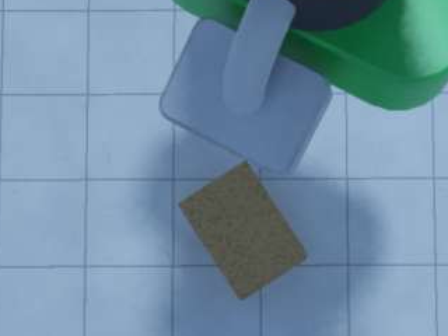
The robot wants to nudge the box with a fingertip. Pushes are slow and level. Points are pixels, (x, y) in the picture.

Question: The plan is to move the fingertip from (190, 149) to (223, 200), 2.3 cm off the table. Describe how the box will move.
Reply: It slides along with almost no turn.
